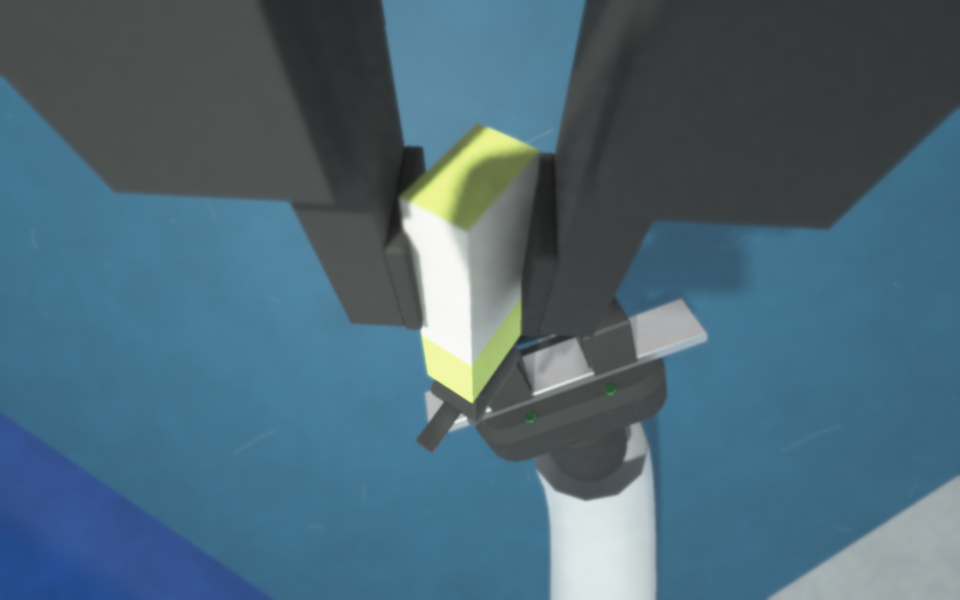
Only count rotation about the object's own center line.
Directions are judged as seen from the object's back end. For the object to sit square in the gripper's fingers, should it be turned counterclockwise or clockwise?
Counterclockwise
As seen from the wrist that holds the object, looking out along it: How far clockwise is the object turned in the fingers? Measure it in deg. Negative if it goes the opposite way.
31
